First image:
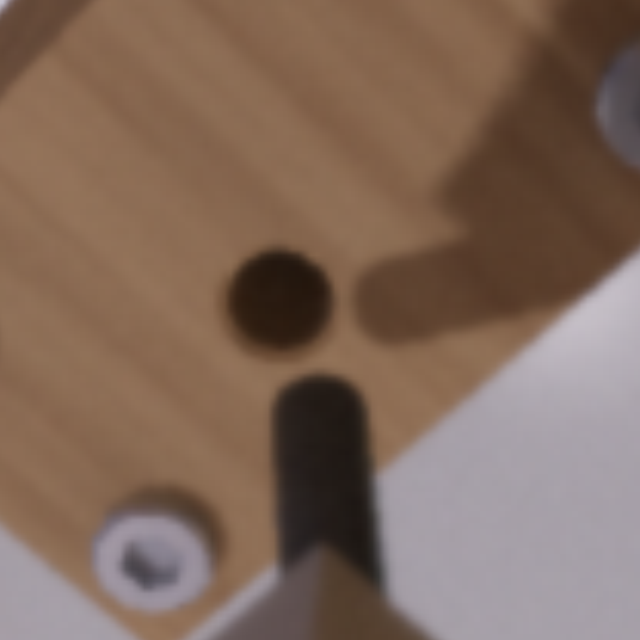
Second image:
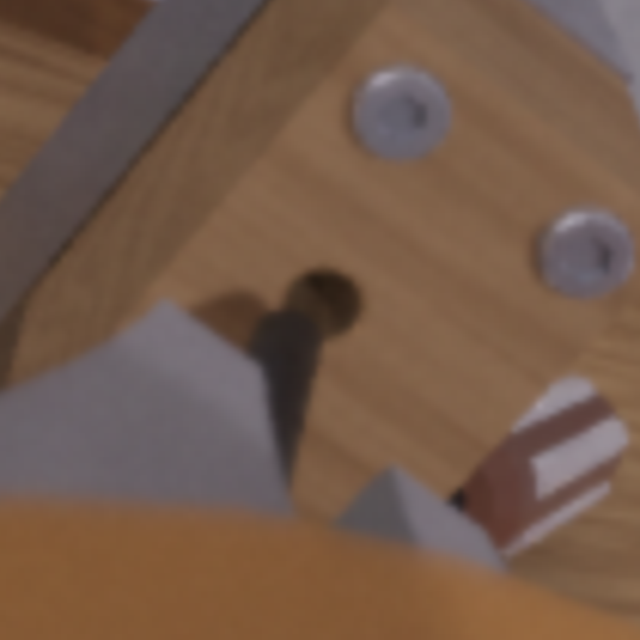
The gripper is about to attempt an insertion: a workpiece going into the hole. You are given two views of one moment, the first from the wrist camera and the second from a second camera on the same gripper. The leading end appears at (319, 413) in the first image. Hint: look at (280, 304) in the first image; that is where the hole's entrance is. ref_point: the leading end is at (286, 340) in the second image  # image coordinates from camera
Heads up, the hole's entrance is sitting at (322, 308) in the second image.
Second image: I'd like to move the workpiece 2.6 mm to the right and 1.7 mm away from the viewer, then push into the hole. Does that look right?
Not yet. Swing the workpiece's rear end 5° to the right and 5° away from the viewer, pivoting on its leading end. Then make that move, and slide it straight in.
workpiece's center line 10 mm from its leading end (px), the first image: (328, 530)
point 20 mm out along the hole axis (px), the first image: (255, 488)
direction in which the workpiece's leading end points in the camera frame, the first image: [-0.06, -0.66, 0.75]
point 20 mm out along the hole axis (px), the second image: (328, 440)
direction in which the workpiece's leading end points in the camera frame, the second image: [0.04, -0.33, 0.94]
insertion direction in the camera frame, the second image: [-0.05, -0.41, 0.91]
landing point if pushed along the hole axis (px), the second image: (286, 288)
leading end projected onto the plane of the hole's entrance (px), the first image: (326, 339)
